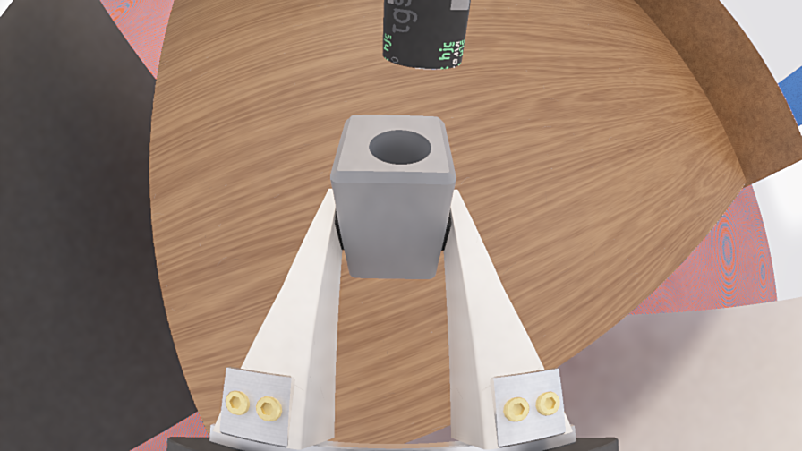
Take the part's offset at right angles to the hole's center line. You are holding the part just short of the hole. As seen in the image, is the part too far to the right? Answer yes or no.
Yes
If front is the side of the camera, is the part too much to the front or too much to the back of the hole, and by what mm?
Too much to the front, 5.5 mm.
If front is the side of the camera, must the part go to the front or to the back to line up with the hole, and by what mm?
To the back, 5.5 mm.
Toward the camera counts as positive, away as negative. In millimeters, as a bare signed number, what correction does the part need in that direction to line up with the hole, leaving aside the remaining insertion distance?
-5.5
